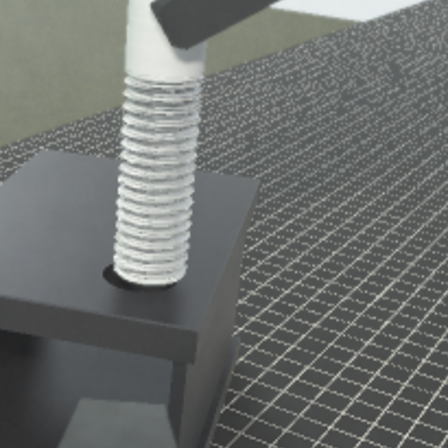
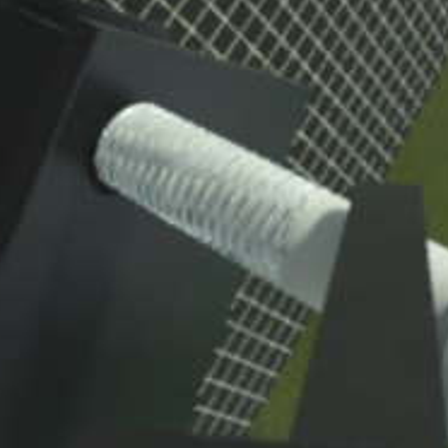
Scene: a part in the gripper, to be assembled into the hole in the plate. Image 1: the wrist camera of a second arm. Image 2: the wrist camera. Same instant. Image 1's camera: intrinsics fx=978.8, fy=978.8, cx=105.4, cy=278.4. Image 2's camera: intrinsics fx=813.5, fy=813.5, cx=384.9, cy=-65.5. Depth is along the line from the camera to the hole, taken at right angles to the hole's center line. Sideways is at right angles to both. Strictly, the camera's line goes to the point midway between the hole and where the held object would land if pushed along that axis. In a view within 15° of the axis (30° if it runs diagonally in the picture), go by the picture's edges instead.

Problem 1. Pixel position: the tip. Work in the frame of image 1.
(149, 270)
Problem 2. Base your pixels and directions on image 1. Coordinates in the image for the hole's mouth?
(140, 275)
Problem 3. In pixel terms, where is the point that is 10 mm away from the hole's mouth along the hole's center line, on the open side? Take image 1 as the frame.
(143, 233)
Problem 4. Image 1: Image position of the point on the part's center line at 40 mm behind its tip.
(163, 87)
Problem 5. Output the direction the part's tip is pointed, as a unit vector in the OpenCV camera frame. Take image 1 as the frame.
[-0.05, 0.90, 0.43]
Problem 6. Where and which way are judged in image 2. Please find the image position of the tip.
(130, 143)
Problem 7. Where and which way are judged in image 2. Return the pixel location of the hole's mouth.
(127, 152)
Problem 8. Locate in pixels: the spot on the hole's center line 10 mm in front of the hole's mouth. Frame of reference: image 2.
(162, 172)
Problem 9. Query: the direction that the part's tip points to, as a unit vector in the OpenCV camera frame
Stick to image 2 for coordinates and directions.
[-0.81, -0.21, 0.55]
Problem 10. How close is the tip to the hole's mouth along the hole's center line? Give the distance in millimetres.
3 mm
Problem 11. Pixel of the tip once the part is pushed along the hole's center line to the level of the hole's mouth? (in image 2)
(121, 139)
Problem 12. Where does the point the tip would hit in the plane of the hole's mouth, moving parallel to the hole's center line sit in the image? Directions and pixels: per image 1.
(148, 281)
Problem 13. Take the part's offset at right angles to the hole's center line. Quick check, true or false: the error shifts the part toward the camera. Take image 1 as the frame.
True
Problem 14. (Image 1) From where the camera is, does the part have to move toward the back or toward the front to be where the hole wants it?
back
